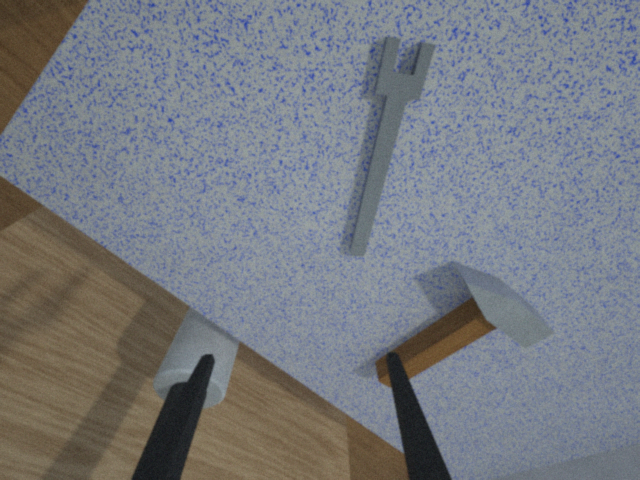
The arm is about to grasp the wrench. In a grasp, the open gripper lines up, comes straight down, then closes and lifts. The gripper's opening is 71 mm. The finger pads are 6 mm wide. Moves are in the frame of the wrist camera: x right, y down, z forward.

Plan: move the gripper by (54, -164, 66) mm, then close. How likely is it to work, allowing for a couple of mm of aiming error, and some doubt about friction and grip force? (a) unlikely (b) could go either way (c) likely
b
